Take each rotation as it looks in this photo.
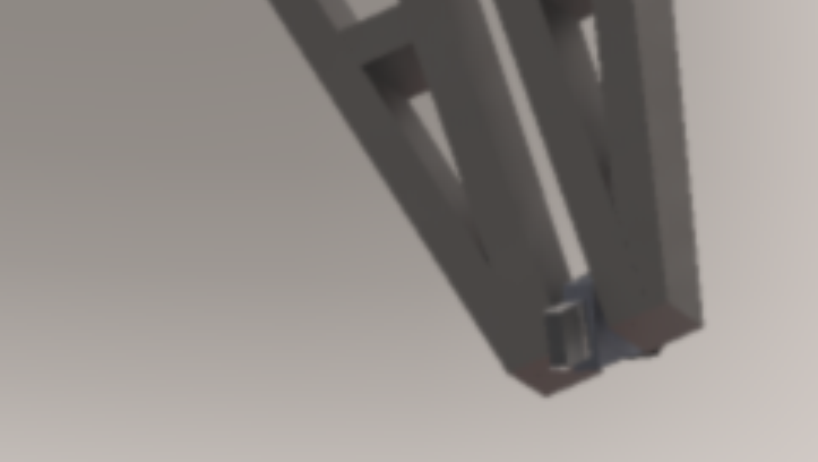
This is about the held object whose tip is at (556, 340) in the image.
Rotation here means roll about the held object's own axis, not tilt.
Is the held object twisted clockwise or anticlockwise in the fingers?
clockwise
